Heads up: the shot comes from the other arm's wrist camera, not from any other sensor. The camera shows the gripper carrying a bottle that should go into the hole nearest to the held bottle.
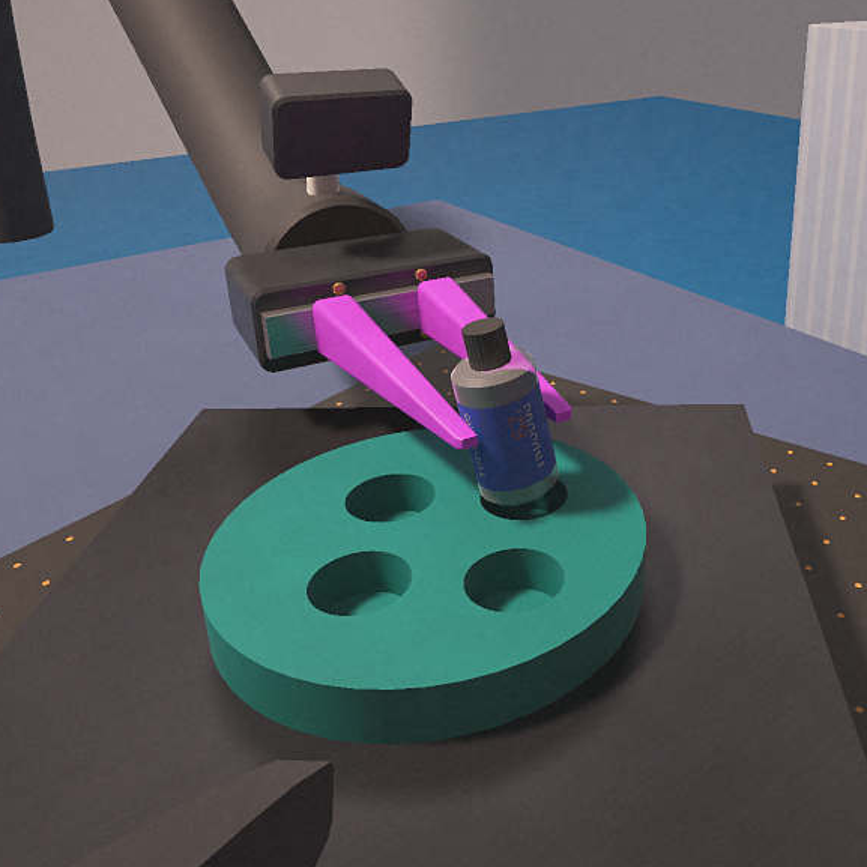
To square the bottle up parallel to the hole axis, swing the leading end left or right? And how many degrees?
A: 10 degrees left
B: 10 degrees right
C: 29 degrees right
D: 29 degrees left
A

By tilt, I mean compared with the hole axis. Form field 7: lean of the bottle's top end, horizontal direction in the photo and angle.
Left, 10°

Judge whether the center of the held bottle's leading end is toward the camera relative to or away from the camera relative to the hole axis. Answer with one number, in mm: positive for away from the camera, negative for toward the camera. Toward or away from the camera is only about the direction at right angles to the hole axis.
0.4
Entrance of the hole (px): (524, 495)
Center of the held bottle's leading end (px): (520, 486)
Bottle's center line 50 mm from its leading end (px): (487, 346)
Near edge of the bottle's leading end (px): (521, 504)
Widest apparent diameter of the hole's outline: 88 px
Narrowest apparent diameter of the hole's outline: 48 px
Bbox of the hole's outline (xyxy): [479, 472, 567, 520]
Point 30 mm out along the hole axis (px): (521, 412)
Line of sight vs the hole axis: 57 degrees
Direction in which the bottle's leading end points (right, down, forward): [0.15, 0.92, 0.37]
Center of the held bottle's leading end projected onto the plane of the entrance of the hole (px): (521, 494)
